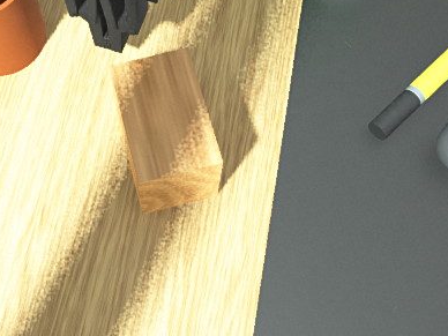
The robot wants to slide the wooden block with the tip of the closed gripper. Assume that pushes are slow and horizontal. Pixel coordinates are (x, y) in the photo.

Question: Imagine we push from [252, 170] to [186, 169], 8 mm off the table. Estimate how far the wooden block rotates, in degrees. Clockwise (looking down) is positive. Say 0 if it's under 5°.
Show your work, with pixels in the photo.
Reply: In the photo, it goes mostly left.
The center of mass is at [164, 132]. Projected to the push's height, it's at [165, 146].
The push's line passes below the center of mass.
Pushing left, below the center of mass, turns it clockwise.
Answer: 36
